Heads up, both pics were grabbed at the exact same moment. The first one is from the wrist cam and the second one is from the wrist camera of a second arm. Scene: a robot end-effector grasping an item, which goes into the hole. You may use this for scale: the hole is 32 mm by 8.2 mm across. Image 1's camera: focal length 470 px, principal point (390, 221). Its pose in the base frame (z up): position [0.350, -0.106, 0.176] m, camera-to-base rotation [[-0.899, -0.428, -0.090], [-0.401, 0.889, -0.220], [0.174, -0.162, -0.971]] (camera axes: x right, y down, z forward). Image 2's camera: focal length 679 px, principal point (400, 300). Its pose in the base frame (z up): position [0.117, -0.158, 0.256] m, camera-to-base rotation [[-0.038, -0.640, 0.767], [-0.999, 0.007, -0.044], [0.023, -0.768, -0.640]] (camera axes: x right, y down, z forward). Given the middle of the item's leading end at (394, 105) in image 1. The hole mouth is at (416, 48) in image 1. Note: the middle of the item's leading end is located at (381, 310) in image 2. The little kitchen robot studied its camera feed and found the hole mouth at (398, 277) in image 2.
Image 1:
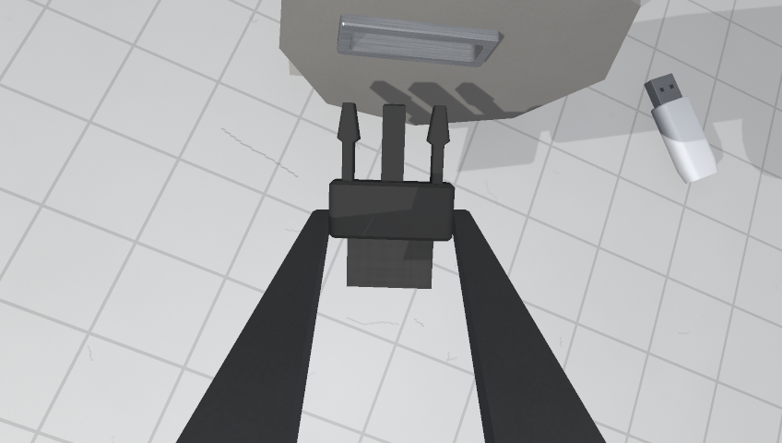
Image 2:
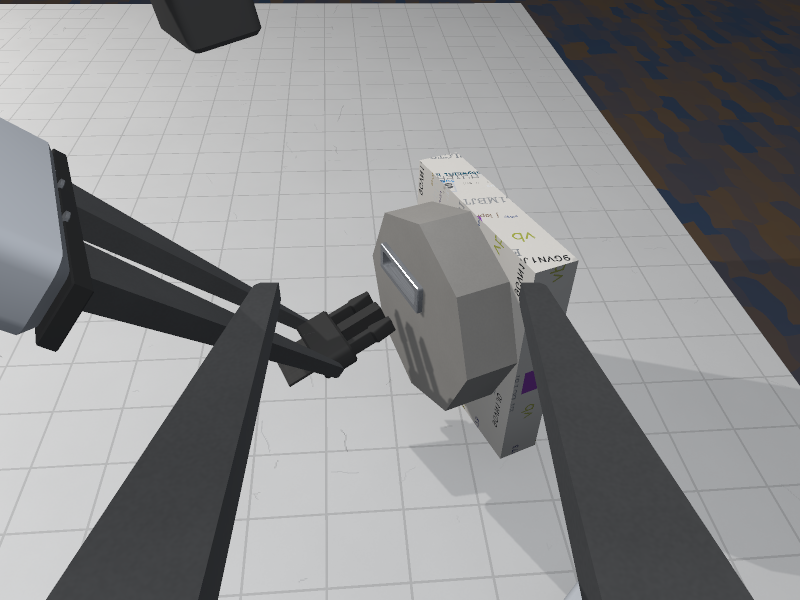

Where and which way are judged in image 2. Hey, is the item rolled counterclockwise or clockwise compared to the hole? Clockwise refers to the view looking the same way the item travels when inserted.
Counterclockwise
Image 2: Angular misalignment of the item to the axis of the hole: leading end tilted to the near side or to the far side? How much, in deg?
Near side, 12°
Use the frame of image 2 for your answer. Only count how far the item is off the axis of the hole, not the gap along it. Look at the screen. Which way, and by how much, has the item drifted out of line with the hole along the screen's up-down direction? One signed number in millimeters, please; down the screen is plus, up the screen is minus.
+11.8 mm
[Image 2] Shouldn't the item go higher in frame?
Yes
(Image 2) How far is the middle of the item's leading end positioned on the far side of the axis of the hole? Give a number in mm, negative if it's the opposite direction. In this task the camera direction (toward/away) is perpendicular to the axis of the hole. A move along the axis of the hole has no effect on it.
13.5
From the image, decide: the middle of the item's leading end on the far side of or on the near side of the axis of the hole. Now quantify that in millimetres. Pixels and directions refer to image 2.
Far side, 13.5 mm
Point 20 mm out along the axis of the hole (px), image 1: (416, 126)
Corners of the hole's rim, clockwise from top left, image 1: (351, 31), (485, 45), (473, 62), (348, 50)
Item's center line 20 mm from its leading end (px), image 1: (392, 177)
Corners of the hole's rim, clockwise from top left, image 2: (382, 250), (414, 291), (414, 306), (382, 265)
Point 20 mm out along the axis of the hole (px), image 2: (355, 289)
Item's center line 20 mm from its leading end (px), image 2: (343, 333)
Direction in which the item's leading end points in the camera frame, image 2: [0.84, -0.52, 0.15]
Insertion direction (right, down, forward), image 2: [0.90, -0.26, 0.35]
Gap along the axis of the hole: 7.1 mm
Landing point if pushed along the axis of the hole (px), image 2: (395, 305)
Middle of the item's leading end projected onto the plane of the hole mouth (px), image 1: (394, 80)
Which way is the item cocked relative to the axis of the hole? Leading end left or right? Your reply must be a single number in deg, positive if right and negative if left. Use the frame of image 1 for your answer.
2
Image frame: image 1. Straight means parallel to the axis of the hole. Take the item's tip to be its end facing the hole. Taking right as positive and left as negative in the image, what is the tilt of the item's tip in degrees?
2°
